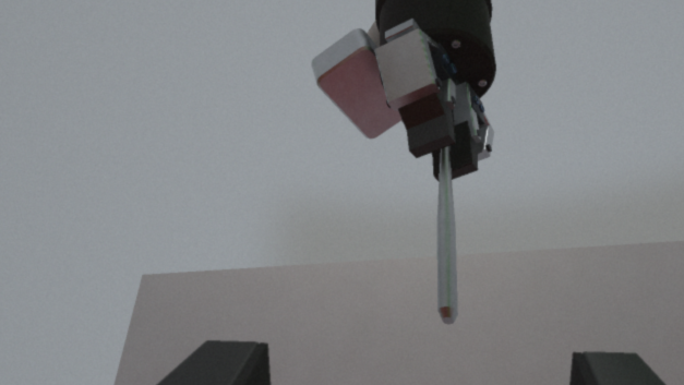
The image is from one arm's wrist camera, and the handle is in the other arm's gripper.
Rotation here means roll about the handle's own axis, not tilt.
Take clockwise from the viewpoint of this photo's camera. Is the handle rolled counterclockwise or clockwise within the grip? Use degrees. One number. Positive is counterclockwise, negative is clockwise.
-15
